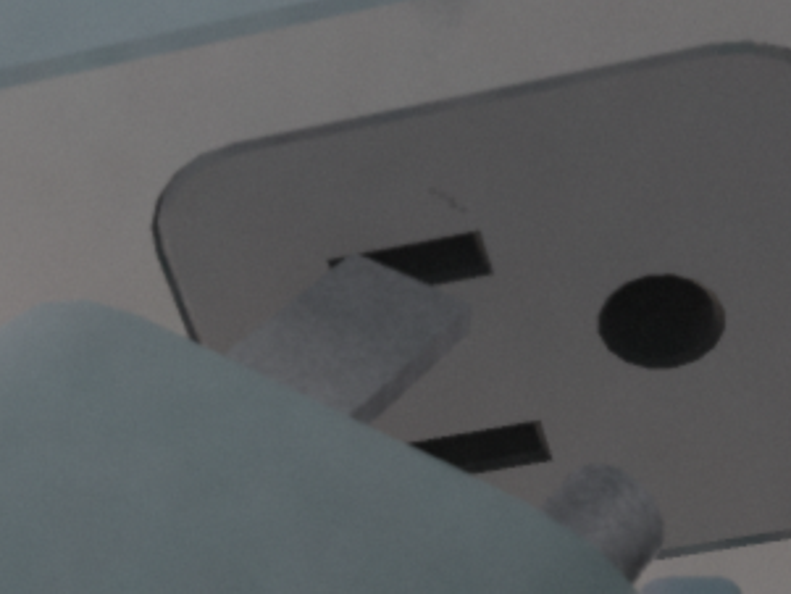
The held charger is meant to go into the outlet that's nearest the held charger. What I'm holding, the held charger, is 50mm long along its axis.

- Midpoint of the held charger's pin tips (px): (497, 452)
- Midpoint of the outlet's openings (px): (543, 343)
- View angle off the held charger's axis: 40°
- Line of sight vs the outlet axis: 44°
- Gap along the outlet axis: 8 mm
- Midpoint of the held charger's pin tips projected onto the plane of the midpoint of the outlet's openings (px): (479, 323)
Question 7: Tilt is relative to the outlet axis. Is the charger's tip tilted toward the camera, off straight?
No.
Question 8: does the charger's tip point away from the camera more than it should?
yes
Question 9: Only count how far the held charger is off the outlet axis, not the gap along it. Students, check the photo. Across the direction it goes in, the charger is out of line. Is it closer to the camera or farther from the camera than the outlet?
Closer
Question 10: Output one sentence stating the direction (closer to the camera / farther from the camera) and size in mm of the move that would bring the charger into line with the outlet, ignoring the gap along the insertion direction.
Move it 2 mm farther from the camera.
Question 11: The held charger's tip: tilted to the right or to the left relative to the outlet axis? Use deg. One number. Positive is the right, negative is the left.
30
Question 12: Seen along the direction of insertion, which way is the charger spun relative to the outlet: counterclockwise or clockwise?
It's spun clockwise.
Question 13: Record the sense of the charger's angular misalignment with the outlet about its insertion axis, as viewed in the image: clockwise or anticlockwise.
clockwise
